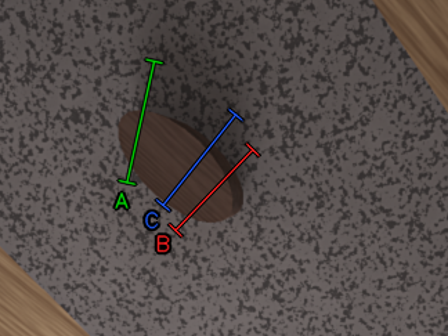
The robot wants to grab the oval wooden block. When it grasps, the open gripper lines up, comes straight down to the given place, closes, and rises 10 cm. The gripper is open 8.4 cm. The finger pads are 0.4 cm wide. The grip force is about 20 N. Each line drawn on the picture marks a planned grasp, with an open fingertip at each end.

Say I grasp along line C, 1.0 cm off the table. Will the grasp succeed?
Yes.
